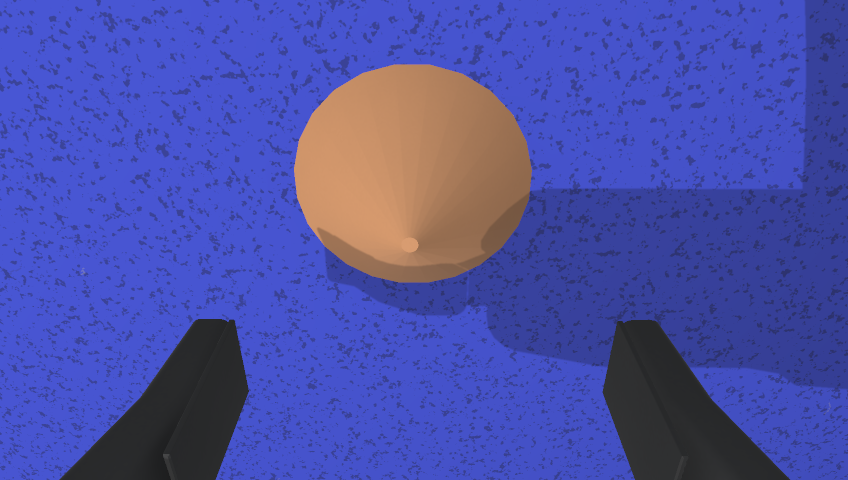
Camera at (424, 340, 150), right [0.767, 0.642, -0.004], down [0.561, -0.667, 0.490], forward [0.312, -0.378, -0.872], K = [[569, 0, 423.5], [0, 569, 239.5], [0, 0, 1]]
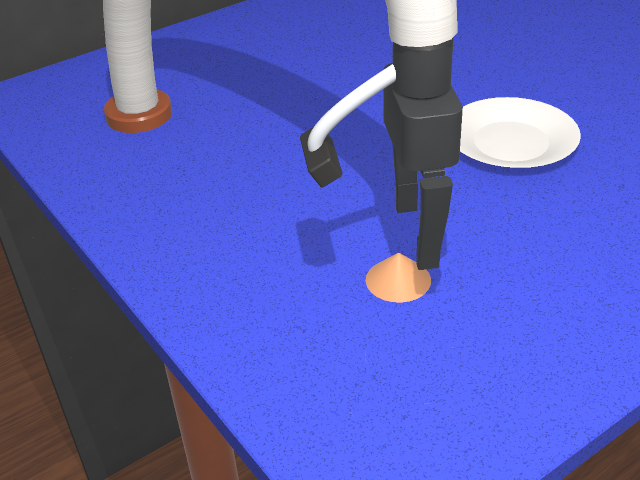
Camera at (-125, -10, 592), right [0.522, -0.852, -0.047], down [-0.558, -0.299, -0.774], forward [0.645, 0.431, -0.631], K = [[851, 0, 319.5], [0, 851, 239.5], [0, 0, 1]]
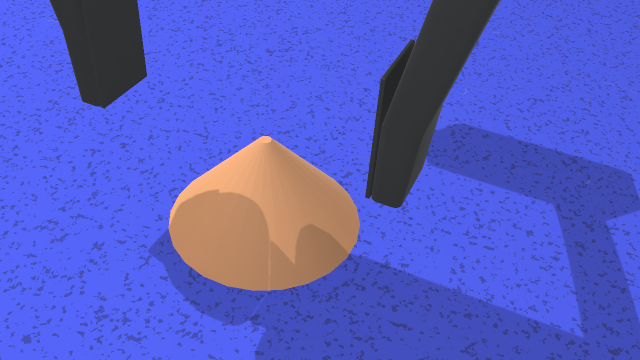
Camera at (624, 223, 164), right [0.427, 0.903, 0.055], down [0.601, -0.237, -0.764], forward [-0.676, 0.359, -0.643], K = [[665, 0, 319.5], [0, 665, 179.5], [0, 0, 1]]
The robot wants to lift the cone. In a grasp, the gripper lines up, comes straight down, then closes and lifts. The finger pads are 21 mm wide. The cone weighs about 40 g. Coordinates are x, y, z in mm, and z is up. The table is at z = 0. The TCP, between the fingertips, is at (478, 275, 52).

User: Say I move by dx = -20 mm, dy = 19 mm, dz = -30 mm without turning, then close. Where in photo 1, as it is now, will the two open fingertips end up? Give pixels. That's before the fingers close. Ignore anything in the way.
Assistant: (247, 190) and (580, 191)

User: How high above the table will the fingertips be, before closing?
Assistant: 22 mm

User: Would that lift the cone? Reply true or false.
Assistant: false

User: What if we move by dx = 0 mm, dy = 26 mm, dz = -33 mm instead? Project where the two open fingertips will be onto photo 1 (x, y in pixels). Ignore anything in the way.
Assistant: (332, 210) and (651, 210)

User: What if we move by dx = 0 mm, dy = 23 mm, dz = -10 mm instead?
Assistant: (308, 265) and (673, 266)

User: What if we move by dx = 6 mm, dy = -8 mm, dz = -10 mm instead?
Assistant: (258, 358) and (588, 359)

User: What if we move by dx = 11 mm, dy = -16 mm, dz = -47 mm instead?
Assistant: (289, 303) and (551, 304)

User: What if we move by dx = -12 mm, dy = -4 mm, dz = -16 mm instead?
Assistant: (209, 295) and (545, 296)

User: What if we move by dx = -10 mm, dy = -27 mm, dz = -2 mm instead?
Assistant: (149, 394) and (491, 396)

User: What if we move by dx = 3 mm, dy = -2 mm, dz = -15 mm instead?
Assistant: (264, 327) and (593, 328)
